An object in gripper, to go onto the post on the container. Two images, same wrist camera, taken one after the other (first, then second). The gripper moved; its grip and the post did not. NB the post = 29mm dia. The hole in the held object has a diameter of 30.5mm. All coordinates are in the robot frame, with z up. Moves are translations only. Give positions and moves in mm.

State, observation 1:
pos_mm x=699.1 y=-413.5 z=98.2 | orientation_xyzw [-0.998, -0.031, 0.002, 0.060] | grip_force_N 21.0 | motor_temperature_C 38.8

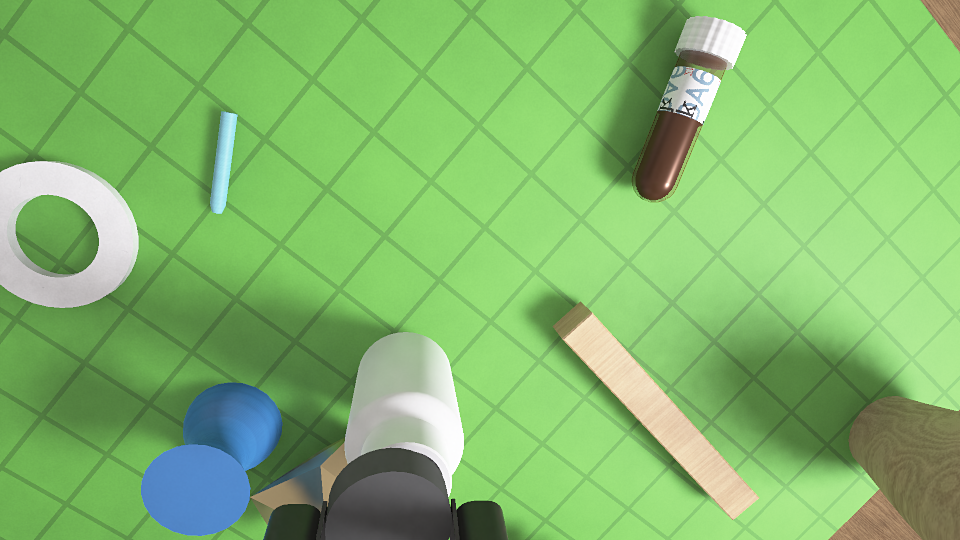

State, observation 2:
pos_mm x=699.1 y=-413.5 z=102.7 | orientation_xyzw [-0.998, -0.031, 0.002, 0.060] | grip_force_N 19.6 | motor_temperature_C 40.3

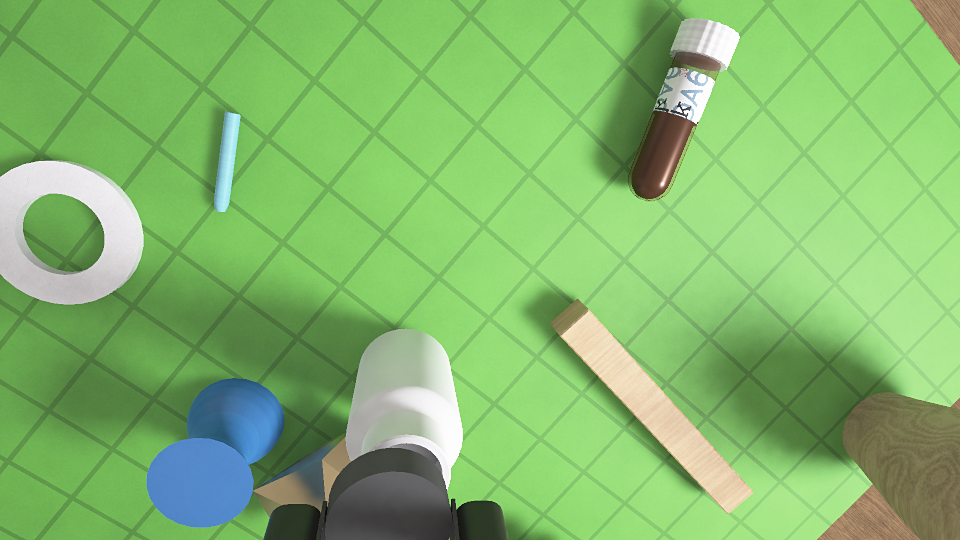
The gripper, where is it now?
x=699.1 y=-413.5 z=102.7

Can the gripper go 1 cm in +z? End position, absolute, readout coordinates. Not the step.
x=699.1 y=-413.5 z=112.7

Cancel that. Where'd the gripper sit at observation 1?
x=699.1 y=-413.5 z=98.2

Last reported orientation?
[-0.998, -0.031, 0.002, 0.060]
